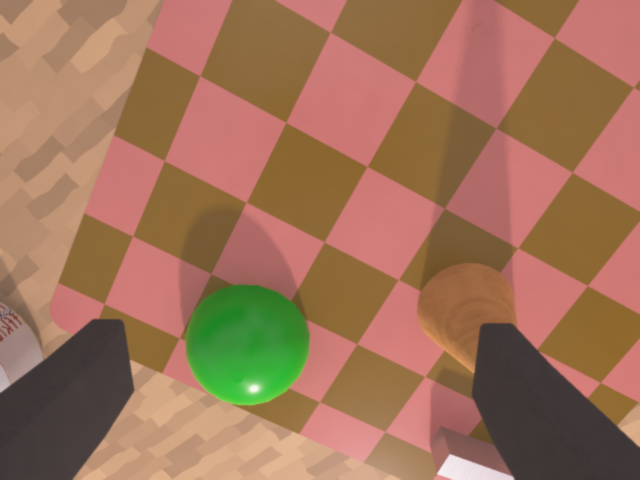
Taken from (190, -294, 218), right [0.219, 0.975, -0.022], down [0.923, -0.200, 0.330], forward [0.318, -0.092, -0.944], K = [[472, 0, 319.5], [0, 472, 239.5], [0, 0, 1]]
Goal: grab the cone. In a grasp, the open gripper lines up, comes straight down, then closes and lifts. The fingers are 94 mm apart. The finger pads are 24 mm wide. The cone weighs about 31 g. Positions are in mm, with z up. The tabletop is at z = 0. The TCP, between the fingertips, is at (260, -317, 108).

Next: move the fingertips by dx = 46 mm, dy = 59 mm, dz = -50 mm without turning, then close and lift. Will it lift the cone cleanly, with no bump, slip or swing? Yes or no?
Yes

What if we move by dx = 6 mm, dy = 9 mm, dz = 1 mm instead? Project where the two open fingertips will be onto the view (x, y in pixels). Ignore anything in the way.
(168, 373) and (514, 378)

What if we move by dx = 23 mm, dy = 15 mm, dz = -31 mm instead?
(229, 355) and (501, 358)
